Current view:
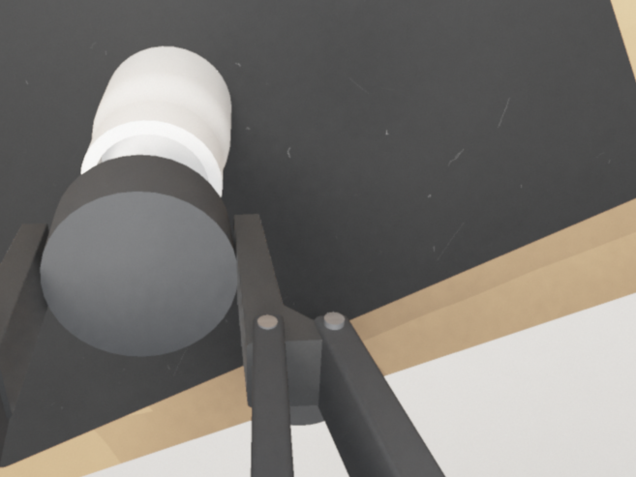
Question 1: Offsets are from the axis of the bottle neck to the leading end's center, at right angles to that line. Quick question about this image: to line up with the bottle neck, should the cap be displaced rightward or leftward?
It should be displaced leftward.
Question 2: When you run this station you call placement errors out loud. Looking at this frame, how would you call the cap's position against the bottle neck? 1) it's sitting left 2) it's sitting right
2
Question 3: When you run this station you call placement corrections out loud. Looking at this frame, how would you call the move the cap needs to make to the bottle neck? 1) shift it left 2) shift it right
1
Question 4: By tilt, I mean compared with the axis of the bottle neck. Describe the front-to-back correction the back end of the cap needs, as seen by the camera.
Leaning away from the camera
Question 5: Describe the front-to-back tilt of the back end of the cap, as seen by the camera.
Leaning toward the camera
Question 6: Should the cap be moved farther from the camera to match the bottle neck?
Yes
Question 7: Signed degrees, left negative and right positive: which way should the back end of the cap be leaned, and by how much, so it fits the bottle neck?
-4°
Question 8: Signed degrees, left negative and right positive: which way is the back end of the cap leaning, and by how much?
+4°
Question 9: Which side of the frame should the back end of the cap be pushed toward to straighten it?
Left
